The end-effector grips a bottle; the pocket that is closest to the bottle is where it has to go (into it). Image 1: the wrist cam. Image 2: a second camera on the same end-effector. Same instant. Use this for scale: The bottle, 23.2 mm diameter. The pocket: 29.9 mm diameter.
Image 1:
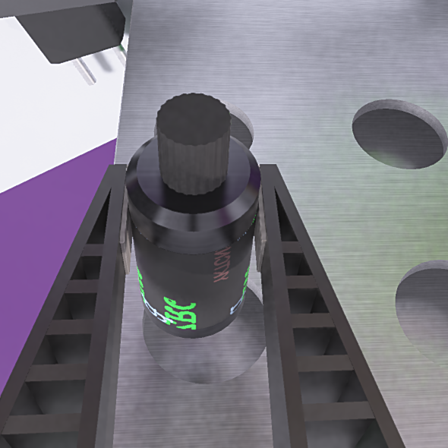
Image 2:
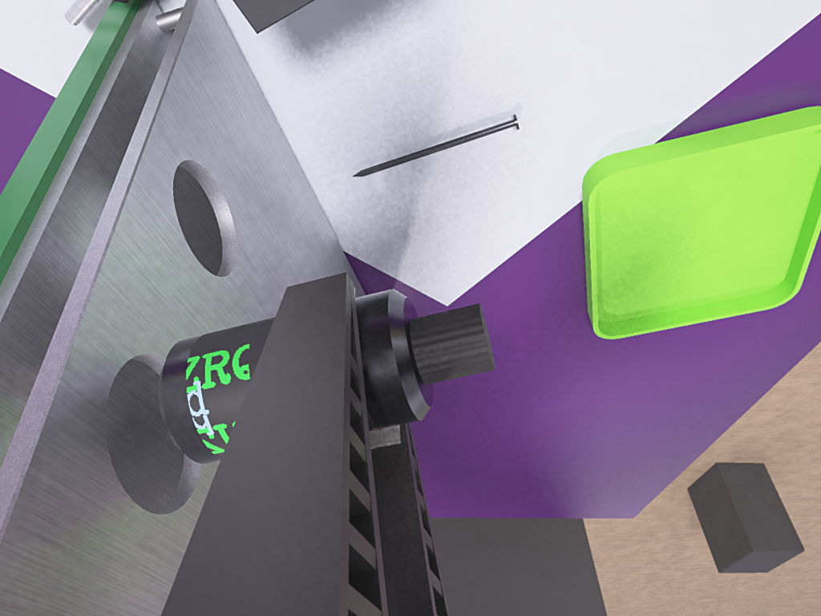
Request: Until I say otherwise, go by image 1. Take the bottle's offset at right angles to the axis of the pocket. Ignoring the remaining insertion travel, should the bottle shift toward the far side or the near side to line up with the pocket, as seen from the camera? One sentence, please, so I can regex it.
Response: It should shift toward the near side.
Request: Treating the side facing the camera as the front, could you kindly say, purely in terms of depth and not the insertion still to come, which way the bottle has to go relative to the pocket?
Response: Toward the front
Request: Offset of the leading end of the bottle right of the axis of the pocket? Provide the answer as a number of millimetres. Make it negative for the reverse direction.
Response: -3.2
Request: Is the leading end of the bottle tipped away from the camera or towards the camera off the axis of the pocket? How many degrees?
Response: 0°
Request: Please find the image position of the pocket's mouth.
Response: (207, 319)
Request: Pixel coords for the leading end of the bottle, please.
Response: (193, 293)
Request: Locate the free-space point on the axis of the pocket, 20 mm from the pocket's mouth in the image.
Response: (208, 276)
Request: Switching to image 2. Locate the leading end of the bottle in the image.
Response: (189, 402)
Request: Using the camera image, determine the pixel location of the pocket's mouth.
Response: (159, 431)
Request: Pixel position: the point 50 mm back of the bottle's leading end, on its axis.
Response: (452, 344)
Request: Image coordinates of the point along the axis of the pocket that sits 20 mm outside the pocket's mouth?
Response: (257, 410)
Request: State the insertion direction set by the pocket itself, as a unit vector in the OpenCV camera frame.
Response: [-0.96, 0.23, 0.17]
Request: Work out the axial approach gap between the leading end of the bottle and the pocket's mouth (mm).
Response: 7.5 mm
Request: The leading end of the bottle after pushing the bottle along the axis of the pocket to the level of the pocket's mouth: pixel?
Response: (153, 410)
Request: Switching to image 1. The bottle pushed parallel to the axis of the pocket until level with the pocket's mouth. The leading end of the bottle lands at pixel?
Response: (193, 308)
